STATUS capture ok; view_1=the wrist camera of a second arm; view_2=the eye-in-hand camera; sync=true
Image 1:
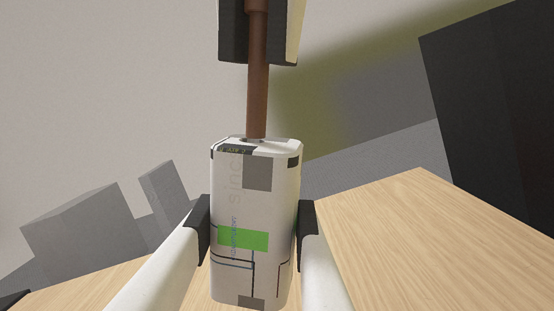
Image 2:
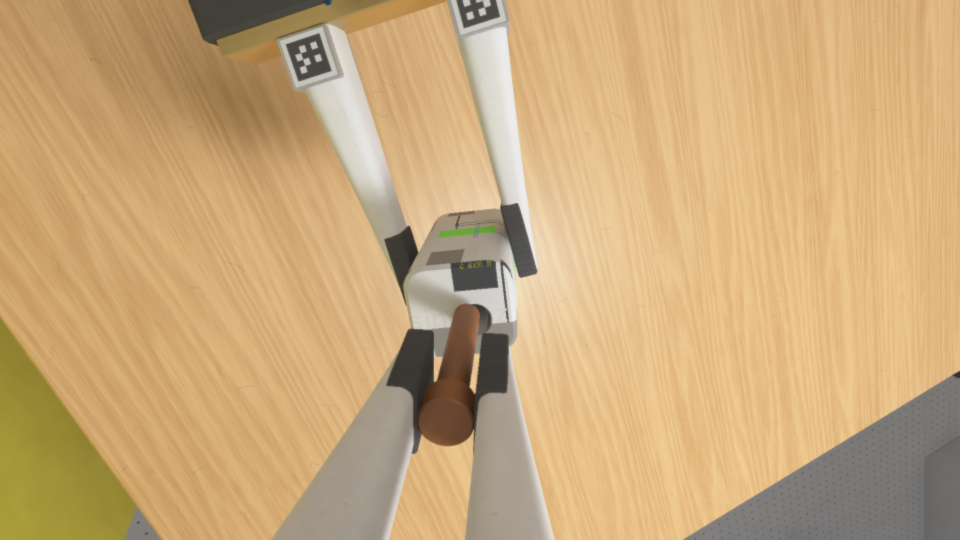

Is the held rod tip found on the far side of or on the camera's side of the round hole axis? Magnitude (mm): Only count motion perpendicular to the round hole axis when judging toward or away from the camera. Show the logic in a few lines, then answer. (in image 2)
Image 2: tip at [466, 315], round hole at [474, 319]
Image 1: tip at [255, 136], round hole at [252, 140]
Let g be the gap along the axis, d the offset away from image 2's camera, and s the offset to the right in image 2
s ≈ -2.7 mm
In image 2 it looks -0.9 mm out along the axis: 0.44 g + 0.9 d + 0.02 s = -0.9
In image 1 it looks 1.5 mm out along the axis: 0.98 g + 0.18 d + 0.11 s = 1.5
Solving: g = 2.2 mm, d = -2.0 mm
Answer: 2.0 mm to the camera's side
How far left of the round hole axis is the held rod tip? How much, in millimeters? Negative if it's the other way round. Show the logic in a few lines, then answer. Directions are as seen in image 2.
Tip at [466, 315], round hole at [474, 319]
Gap along the axis ≈ 2.2 mm
Pushed straight in, it lands at [467, 312]
Its miss has a component of 8.5 px left
Scale that way ≈ 3.12 px/mm
Offset = 8.5 / 3.12 = 2.7 mm
Answer: 2.7
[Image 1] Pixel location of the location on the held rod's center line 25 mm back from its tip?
[258, 74]
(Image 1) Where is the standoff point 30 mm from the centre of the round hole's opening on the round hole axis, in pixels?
[255, 67]
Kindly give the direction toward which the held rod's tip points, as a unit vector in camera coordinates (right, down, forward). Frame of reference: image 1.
[-0.06, 0.96, 0.26]
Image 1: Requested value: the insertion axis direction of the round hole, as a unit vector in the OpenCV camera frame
[-0.06, 0.97, 0.25]
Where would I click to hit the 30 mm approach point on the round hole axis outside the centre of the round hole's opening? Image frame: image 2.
[467, 368]
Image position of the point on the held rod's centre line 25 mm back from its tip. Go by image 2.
[459, 354]
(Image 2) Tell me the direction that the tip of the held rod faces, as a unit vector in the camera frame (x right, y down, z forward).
[0.06, -0.34, 0.94]
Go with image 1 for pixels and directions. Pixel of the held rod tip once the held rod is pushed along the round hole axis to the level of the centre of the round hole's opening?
[255, 141]
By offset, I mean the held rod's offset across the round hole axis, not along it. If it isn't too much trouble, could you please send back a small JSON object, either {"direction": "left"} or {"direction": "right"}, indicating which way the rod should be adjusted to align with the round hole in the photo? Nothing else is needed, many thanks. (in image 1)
{"direction": "left"}
